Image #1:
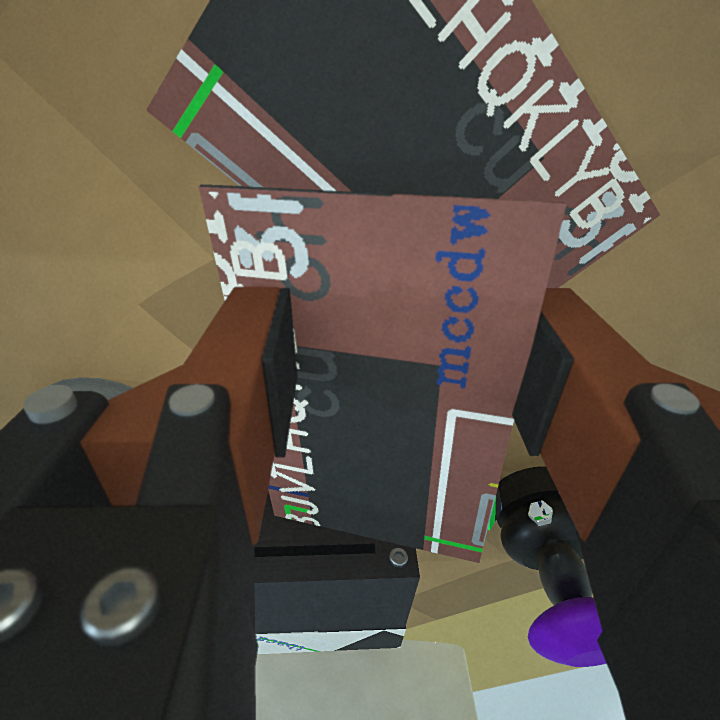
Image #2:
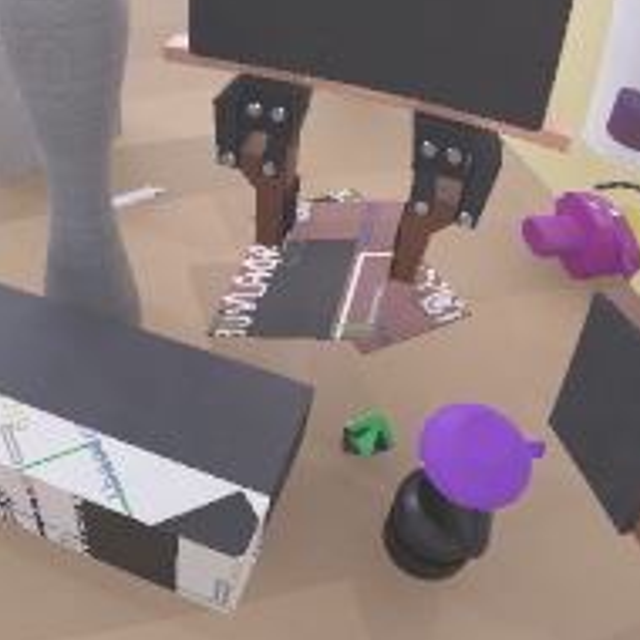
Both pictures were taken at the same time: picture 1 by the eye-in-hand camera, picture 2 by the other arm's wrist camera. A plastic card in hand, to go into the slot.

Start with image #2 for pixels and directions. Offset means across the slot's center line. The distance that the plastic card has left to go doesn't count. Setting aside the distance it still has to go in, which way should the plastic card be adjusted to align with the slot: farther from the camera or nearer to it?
Farther

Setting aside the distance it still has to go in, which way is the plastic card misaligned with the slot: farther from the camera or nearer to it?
Nearer

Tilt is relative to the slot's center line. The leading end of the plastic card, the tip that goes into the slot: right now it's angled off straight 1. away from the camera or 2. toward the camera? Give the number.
2

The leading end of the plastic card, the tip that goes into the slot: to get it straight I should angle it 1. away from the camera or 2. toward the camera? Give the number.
1

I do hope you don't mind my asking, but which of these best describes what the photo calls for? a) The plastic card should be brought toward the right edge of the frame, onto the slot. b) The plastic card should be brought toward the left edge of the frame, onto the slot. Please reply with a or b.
b

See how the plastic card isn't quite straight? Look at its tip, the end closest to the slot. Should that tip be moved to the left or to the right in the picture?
Left
